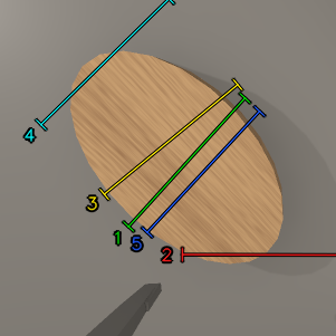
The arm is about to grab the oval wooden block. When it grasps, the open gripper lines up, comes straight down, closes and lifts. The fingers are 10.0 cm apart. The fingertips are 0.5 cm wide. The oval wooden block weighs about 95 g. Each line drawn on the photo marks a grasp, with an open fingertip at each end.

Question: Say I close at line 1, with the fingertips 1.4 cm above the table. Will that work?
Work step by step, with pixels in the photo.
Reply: Open fingertips: (128, 226) and (244, 98)
Way in: clear.
The fingers overlap it by 0.4 cm from their tips.
Width at the pads: 8.2 cm
Once gripped, the pads press on it head-on.
Weight: about 95 g
Center of mass: (185, 163), 0.3 cm horizontally from the middle of where it's gripped
The pads can hold that.
Answer: Yes
